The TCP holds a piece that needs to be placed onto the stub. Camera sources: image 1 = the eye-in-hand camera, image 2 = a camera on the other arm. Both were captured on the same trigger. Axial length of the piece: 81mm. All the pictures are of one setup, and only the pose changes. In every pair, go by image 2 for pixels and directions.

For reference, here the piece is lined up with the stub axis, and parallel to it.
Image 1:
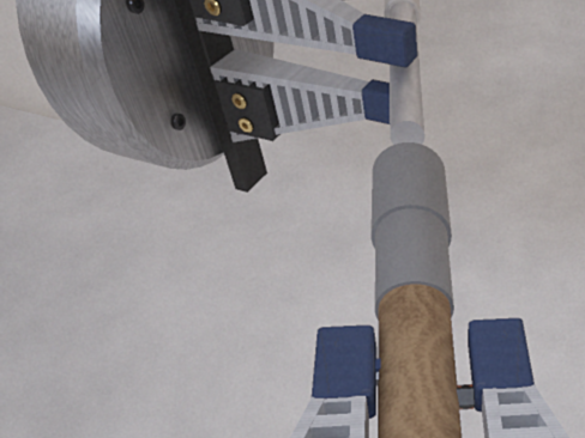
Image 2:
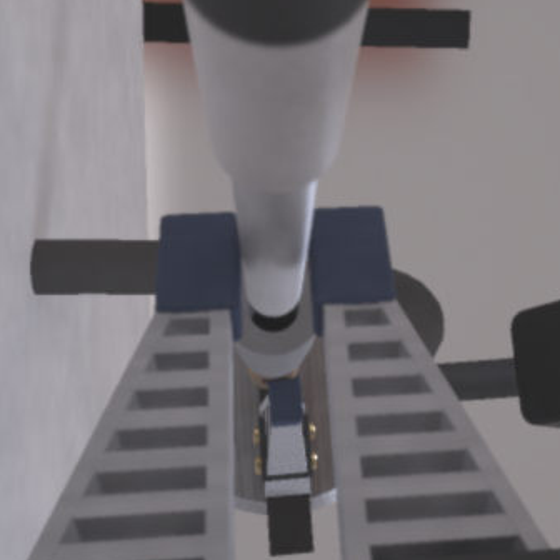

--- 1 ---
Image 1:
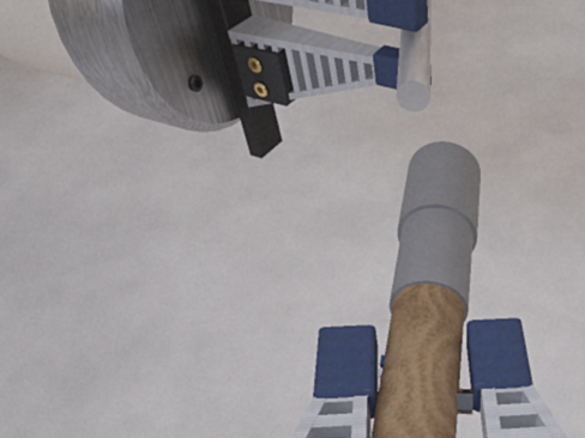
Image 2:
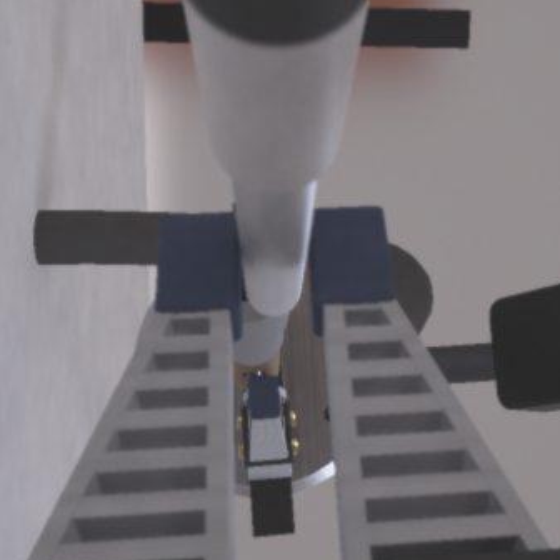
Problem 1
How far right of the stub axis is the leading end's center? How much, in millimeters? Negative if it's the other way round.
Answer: -5.3
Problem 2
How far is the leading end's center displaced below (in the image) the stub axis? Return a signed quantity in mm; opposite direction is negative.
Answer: -7.0
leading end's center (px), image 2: [245, 278]
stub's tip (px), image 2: [273, 289]
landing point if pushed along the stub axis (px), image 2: [241, 245]

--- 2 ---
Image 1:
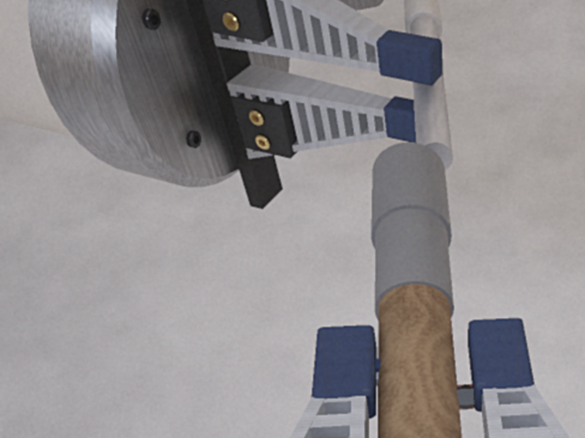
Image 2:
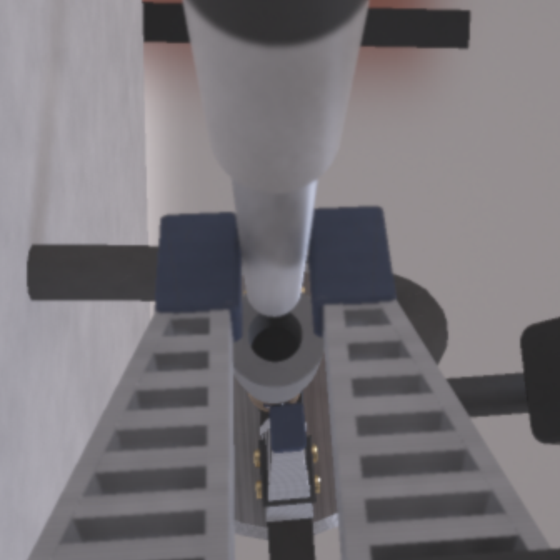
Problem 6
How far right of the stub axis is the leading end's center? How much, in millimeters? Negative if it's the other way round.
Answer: 0.4
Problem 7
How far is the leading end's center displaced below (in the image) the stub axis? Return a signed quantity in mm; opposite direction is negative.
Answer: 6.3
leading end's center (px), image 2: [275, 334]
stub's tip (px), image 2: [273, 289]
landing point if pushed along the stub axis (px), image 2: [275, 329]

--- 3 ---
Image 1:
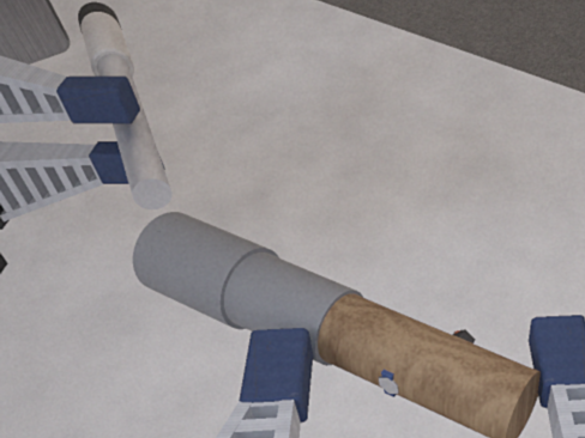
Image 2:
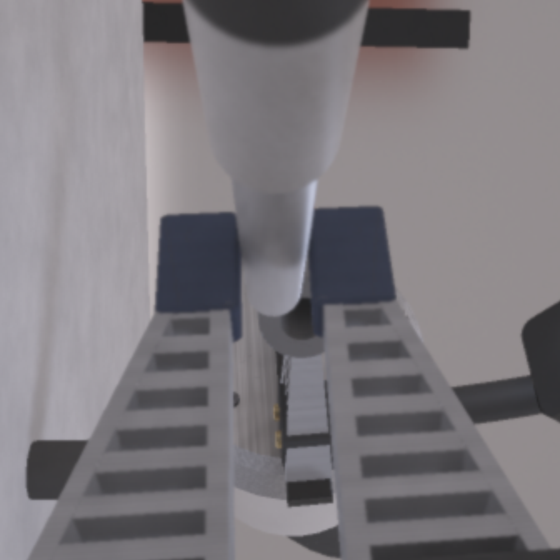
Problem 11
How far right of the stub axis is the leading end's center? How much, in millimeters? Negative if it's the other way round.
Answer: 5.5
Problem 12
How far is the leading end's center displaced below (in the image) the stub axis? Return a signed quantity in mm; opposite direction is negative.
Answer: -0.4
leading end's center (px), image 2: [302, 318]
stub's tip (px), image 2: [273, 289]
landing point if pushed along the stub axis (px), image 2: [308, 287]
